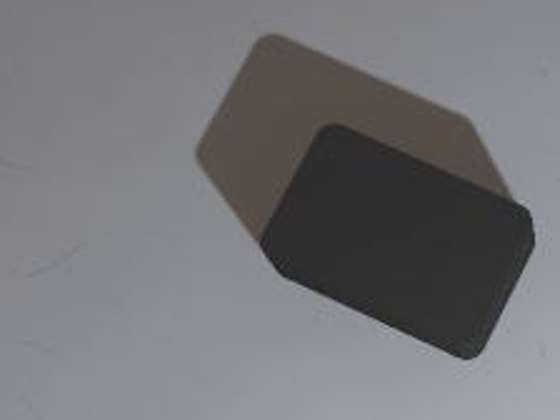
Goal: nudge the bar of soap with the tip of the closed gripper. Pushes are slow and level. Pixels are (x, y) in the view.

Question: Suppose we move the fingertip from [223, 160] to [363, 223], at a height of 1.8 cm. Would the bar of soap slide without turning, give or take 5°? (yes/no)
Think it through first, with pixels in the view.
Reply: In the view, it goes mostly right.
The center of mass is at [400, 241].
The push's line passes through the center of mass.
Pushing right, through the center of mass, slides it with almost no turn.
Answer: yes
